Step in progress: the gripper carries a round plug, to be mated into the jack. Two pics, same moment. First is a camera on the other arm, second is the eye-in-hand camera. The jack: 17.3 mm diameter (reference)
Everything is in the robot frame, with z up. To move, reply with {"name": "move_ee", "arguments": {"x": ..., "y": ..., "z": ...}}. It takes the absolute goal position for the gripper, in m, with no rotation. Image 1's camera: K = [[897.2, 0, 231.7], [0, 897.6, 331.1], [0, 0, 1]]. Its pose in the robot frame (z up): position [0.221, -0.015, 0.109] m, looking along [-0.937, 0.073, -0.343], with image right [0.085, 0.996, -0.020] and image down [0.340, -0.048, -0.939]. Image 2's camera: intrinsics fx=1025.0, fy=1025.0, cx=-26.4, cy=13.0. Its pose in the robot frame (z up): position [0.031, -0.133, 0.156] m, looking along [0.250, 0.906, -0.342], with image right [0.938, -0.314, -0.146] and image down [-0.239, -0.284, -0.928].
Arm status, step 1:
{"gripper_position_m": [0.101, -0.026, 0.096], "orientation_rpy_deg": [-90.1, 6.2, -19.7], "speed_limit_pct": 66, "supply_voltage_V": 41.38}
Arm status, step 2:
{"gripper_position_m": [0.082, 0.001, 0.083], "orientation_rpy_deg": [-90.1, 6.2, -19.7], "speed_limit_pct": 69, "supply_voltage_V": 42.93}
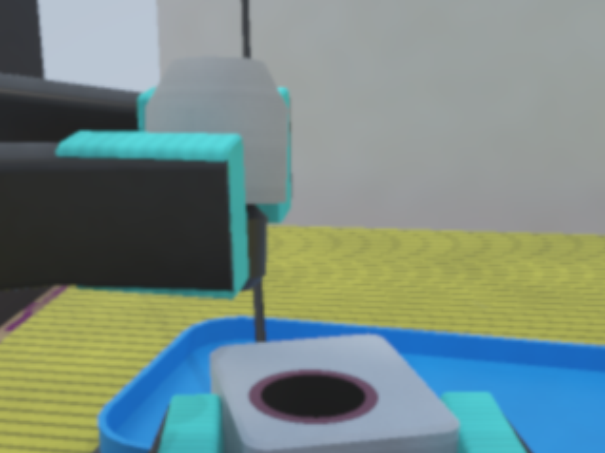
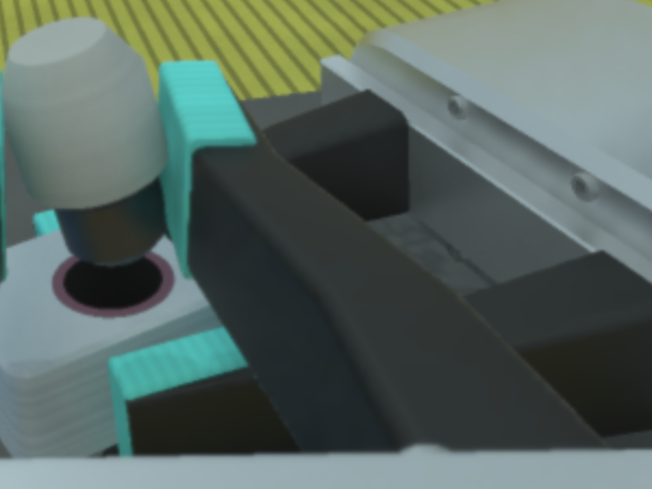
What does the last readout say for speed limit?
69%
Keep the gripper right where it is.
{"name": "move_ee", "arguments": {"x": 0.082, "y": 0.001, "z": 0.083}}
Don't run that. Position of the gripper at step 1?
[0.101, -0.026, 0.096]
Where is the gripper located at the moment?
[0.082, 0.001, 0.083]
